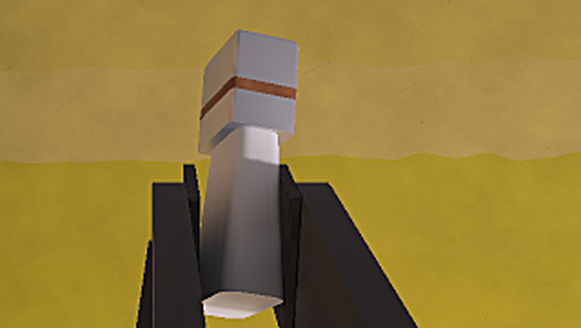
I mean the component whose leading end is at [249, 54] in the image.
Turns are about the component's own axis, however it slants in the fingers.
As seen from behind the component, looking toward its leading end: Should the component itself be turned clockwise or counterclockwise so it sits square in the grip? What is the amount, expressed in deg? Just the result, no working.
counterclockwise, 16 deg

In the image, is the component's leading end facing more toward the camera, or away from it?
away
